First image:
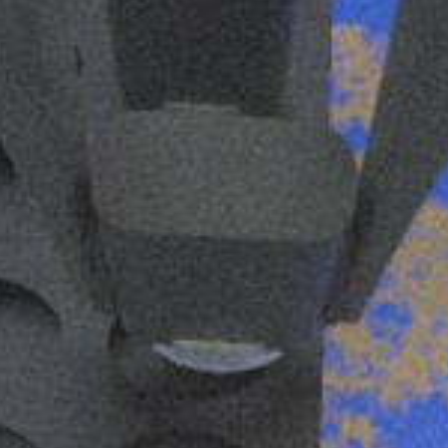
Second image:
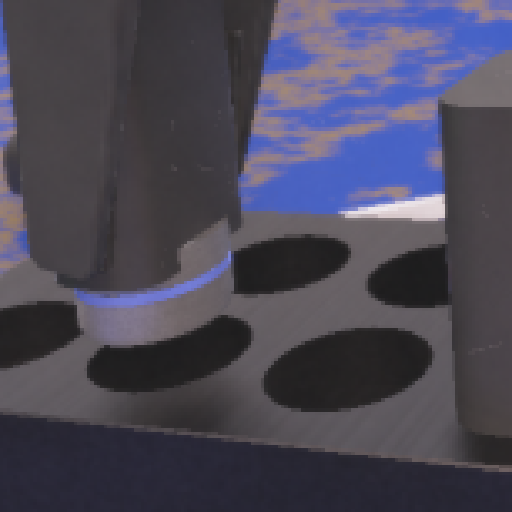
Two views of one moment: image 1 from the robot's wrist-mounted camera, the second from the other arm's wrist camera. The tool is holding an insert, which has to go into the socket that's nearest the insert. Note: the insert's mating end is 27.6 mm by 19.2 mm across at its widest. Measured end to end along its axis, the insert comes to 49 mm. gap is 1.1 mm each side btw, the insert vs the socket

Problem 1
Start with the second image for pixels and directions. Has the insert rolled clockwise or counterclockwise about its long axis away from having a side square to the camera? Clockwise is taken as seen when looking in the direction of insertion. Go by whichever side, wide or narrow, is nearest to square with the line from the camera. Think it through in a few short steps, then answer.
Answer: Across its tip, its midline runs from x=100, y=306 to x=218, y=315
Square to the camera, that would run from x=92, y=317 to x=224, y=303
So it's rolled about 30° clockwise
Answer: clockwise

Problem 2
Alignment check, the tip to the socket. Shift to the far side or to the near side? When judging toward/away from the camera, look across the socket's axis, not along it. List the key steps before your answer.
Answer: The second image: tip at x=158, y=310, socket at x=170, y=350
The first image: tip at x=219, y=321, socket at x=190, y=344
Let g be the gap along the axis, d the offset away from the second image's camera, and s the offset to the right in the second image
s ≈ -1.1 mm
In the second image it looks 5.6 mm out along the axis: 0.93 g + 0.36 d = 5.6
In the first image it looks 5.2 mm across the axis (right is positive): -0.91 d - 0.42 s = 5.2
Solving: g = 8.0 mm, d = -5.2 mm
Answer: far side

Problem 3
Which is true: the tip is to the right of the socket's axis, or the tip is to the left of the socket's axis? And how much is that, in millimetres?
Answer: left, 1.1 mm
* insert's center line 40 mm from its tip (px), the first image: x=223, y=210
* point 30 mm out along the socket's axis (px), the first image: x=187, y=275
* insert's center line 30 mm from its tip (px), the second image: x=135, y=96
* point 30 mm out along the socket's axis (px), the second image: x=149, y=144
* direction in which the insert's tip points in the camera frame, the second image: [0.09, 0.96, 0.27]
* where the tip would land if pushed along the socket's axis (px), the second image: x=164, y=365
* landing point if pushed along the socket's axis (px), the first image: x=218, y=337
